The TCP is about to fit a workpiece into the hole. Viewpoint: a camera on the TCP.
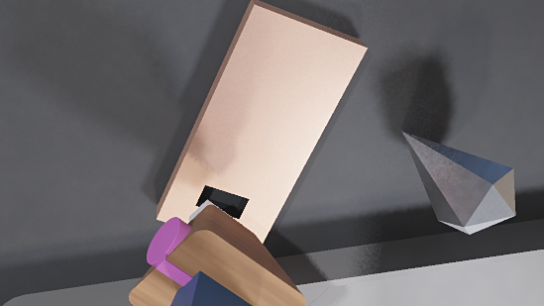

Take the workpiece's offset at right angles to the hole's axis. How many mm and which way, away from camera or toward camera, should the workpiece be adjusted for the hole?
2 mm away from the camera.
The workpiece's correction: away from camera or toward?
Away from the camera.
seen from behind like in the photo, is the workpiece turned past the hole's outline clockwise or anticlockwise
clockwise
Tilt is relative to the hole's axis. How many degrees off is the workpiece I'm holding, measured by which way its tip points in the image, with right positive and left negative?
3°
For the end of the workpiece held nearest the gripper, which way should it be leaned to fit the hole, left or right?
right
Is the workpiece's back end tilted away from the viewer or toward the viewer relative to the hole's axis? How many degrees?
Away, 1°
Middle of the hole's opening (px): [222, 202]
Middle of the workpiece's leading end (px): [216, 220]
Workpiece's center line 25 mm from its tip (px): [217, 287]
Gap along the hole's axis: 10 mm
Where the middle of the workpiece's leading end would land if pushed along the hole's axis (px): [214, 197]
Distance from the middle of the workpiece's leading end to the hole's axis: 3 mm
